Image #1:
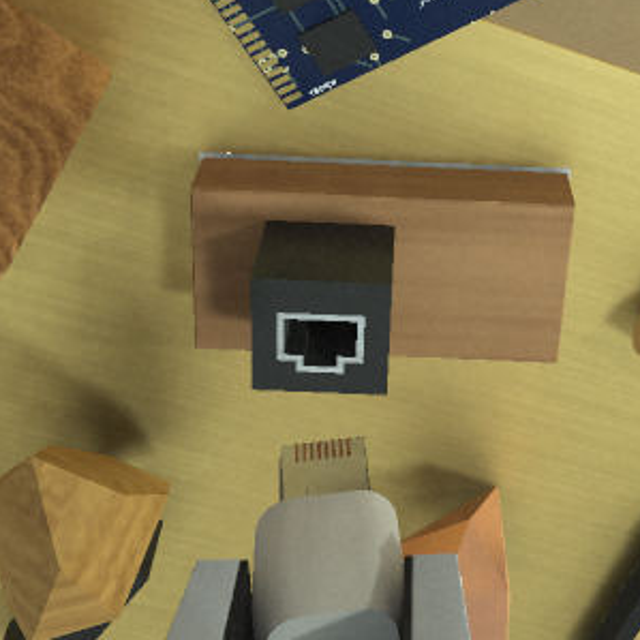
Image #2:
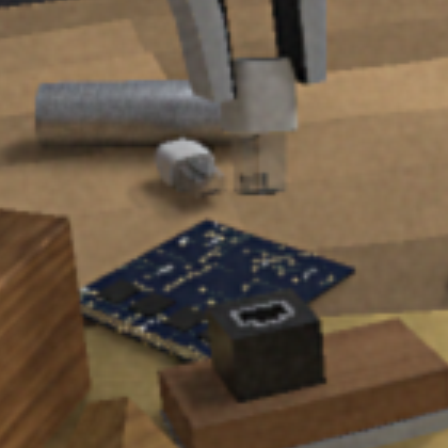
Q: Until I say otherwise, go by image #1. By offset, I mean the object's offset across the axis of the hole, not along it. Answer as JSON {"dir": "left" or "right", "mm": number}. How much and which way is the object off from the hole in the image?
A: {"dir": "right", "mm": 3.0}
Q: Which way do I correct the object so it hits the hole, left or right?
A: left
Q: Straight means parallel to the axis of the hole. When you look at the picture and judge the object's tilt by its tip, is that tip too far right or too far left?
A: The tip is too far left.
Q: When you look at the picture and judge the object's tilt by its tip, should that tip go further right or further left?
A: The tip should go further right.
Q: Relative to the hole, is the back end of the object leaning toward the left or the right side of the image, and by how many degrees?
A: Toward the right side, 6 degrees
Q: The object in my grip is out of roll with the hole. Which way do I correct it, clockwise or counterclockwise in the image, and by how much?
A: Clockwise, by 5°.
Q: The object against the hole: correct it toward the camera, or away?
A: away
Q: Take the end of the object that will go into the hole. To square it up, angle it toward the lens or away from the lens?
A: Toward the lens
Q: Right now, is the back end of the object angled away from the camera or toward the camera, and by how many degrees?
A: Toward the camera, 8 degrees
